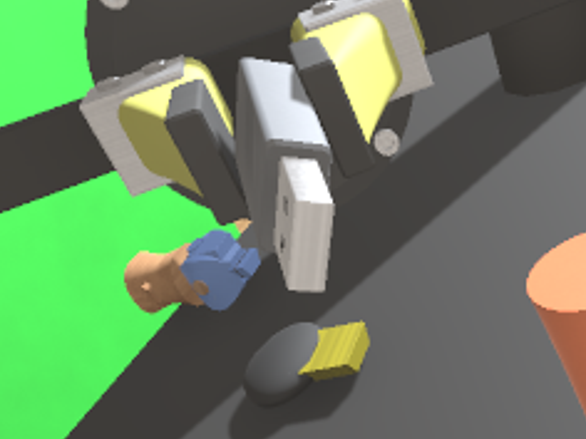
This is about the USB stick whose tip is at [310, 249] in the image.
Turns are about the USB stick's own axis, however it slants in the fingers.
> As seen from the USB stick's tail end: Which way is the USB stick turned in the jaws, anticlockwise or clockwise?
anticlockwise
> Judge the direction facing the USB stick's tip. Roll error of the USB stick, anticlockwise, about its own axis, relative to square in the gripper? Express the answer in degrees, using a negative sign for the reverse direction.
-29
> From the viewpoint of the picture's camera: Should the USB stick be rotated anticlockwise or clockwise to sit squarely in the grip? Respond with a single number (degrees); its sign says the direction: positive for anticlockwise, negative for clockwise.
29
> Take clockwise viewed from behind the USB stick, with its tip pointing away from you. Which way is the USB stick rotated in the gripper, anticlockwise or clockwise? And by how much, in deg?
29 degrees anticlockwise
